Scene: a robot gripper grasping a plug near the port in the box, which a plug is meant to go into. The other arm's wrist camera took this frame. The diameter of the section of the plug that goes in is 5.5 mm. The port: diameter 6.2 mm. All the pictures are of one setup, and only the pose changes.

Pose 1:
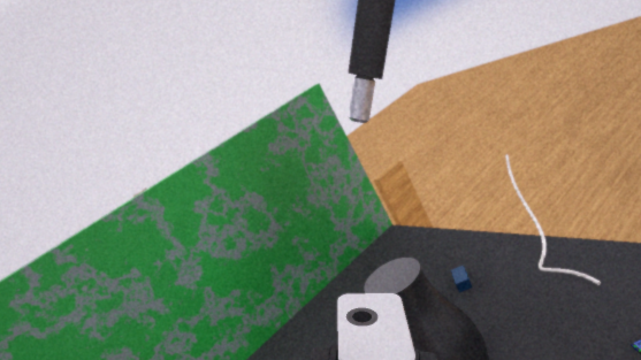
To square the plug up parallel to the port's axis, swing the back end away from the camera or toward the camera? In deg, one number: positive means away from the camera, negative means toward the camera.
-6

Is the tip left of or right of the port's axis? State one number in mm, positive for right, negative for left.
-2.0

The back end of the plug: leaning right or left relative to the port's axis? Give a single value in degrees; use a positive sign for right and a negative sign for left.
8

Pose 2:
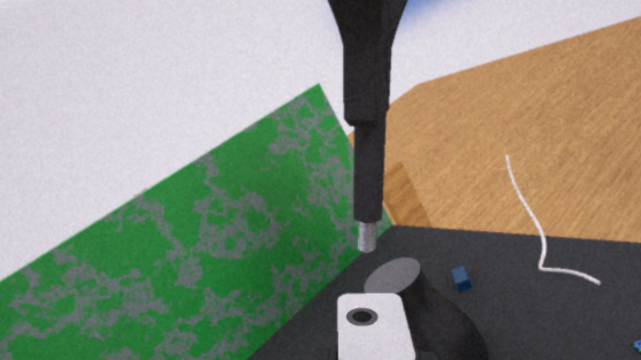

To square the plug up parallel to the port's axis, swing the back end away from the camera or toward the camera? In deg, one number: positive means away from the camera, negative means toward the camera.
0

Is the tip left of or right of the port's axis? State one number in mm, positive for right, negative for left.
1.0

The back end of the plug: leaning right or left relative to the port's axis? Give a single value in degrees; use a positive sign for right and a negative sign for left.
0

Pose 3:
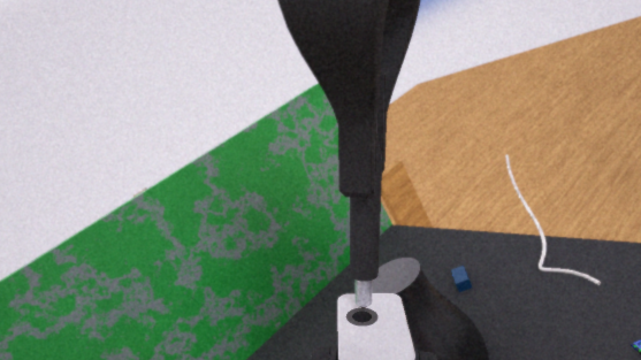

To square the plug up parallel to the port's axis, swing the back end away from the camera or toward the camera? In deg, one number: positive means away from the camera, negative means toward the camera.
1

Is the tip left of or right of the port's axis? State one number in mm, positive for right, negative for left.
0.3

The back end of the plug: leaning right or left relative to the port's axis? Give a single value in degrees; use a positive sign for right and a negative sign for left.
0

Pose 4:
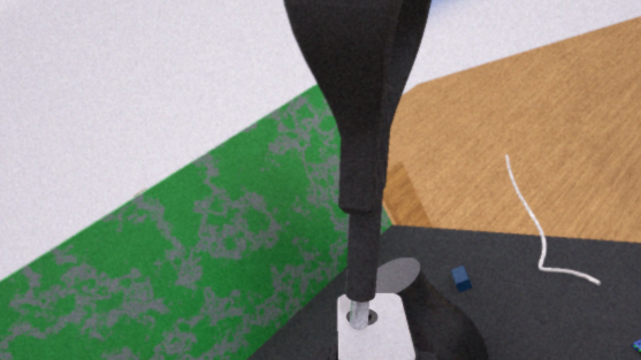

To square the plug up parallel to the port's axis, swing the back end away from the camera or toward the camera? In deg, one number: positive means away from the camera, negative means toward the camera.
-2

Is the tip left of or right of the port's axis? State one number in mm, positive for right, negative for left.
-1.0

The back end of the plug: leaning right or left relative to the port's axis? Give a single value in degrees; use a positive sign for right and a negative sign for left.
2

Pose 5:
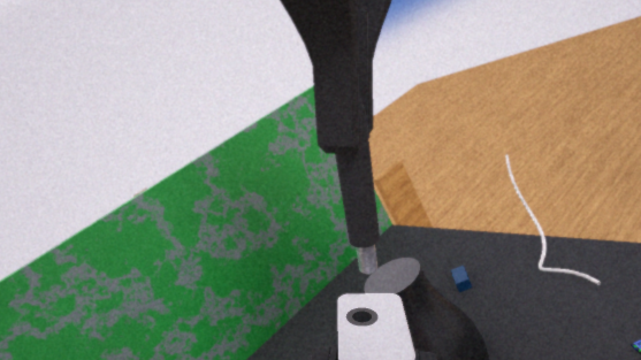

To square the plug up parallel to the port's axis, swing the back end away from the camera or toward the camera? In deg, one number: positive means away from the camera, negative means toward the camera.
9

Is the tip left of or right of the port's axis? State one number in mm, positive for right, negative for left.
1.7

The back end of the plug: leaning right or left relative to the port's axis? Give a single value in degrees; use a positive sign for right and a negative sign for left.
-8

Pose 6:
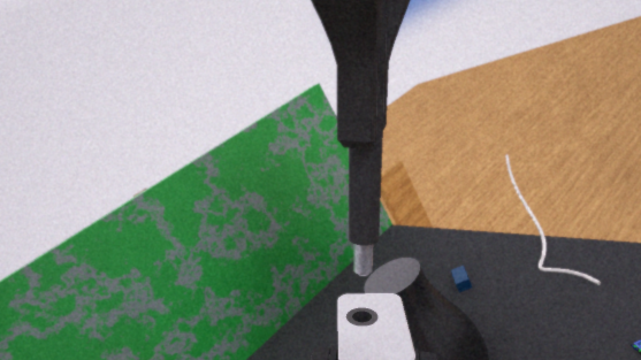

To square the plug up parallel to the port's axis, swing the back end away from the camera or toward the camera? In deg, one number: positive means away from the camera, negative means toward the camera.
0

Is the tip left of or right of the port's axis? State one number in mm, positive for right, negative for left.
0.0

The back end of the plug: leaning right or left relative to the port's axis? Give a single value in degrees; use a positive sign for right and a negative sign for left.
0

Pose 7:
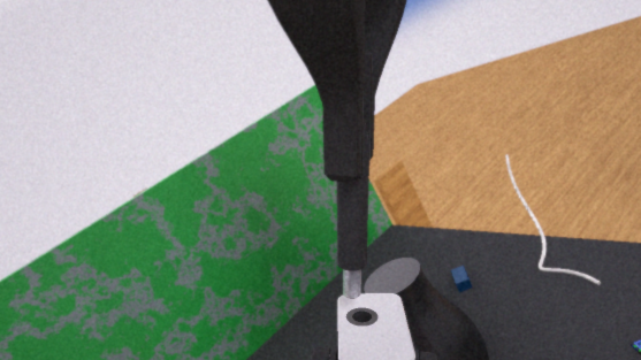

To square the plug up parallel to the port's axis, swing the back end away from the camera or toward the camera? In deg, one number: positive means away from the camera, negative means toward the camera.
0

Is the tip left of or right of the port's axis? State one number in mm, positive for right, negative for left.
-3.3

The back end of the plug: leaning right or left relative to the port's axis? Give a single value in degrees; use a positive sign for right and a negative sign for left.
0

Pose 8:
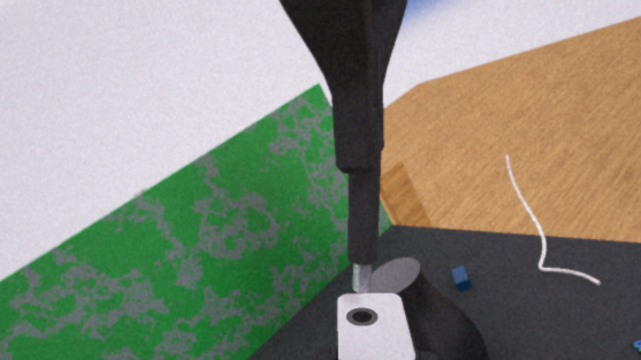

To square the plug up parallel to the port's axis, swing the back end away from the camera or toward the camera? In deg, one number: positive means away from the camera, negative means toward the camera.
0

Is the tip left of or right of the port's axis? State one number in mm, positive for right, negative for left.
-0.2

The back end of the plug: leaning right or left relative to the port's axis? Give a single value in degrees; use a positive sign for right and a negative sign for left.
0
